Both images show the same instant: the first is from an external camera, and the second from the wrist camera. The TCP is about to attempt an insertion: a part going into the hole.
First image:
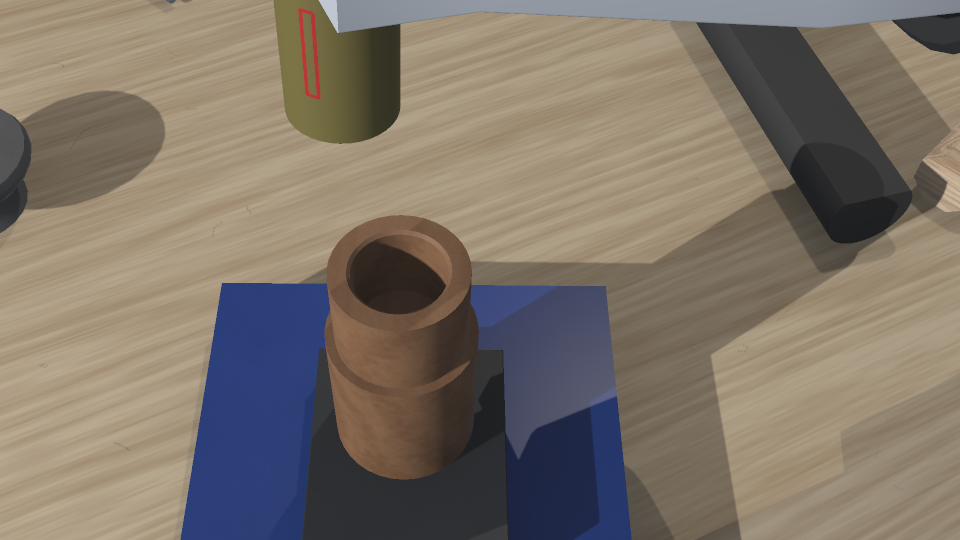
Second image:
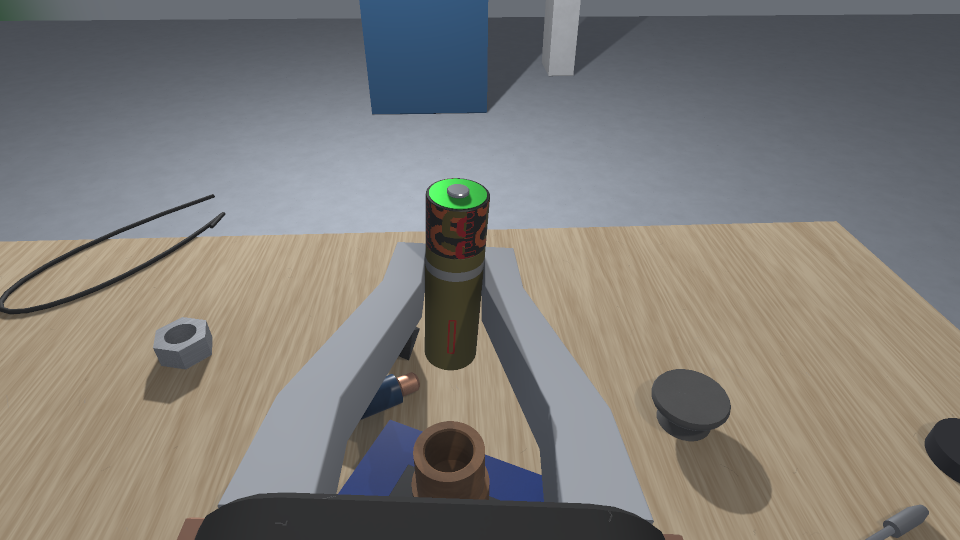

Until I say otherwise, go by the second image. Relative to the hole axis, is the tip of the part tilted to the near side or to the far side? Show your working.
If it were straight, the part would be seen about 46° from end-on
It's seen about 43° from end-on
Its rear end leans 46 - 43 = 3° to the near side, so its tip points to the far side
So: Far side
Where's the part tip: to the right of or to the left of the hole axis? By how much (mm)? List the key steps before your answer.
Tip at [450, 351], hole at [449, 449]
Gap along the axis ≈ 45.6 mm
Pushed straight in, it lands at [453, 433]
Its miss has a component of 5.0 px right
Scale that way ≈ 2.52 px/mm
Offset = 5.0 / 2.52 = 2.0 mm
So: Right, 2.0 mm
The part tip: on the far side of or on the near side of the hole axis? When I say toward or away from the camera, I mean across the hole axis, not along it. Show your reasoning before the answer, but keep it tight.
The second image: tip at [450, 351], hole at [449, 449]
The first image: tip at [343, 107], hole at [399, 270]
Let g be the gap along the axis, d the offset away from the second image's camera, and s the offset to the right in the second image
s ≈ 2.0 mm
In the second image it looks 33.2 mm out along the axis: 0.59 g + 0.8 d - 0.01 s = 33.2
In the first image it looks 26.5 mm out along the axis: 0.6 g - 0.32 d + 0.73 s = 26.5
Solving: g = 45.8 mm, d = 7.7 mm
So: Far side
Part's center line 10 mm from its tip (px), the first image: [340, 56]
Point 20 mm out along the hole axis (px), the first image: [396, 203]
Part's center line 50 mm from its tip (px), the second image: [456, 236]
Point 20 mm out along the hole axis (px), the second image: [447, 416]
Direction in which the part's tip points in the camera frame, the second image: [-0.07, 0.78, 0.62]
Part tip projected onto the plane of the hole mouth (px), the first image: [359, 277]
